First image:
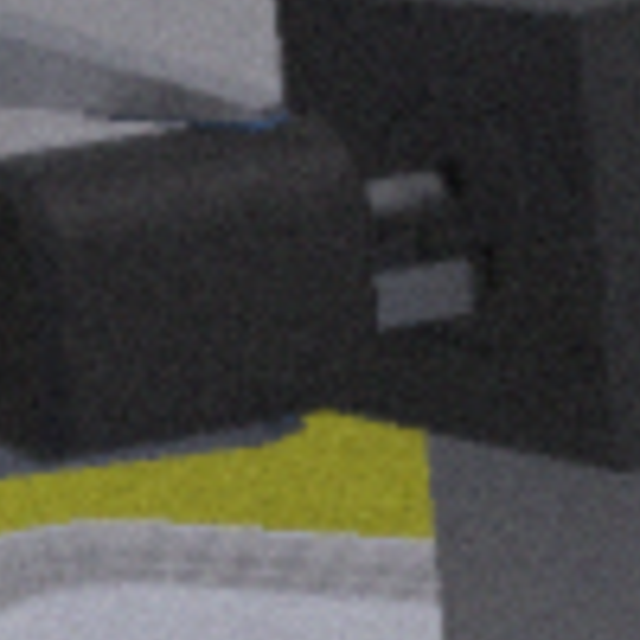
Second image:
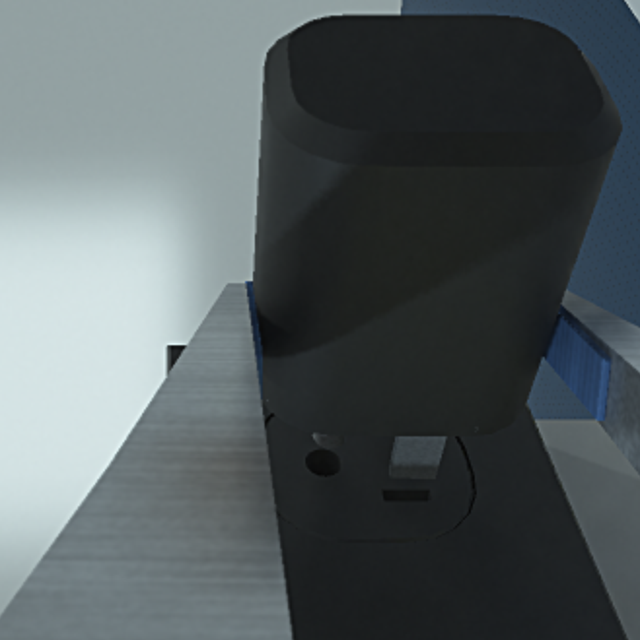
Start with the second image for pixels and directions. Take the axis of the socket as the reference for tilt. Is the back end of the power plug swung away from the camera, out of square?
No

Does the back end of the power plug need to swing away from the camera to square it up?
Yes

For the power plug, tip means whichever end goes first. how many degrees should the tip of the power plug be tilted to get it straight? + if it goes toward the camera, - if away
+8°

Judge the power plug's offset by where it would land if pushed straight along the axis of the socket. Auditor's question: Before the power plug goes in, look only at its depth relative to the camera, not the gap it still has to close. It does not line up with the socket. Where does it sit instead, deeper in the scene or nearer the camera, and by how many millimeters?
Deeper in the scene, 1.5 mm

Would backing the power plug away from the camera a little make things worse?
Yes

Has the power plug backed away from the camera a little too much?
Yes

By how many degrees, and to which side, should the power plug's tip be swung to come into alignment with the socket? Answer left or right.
2 degrees, right

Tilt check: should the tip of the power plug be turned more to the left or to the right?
right

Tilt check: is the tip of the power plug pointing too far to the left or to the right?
left
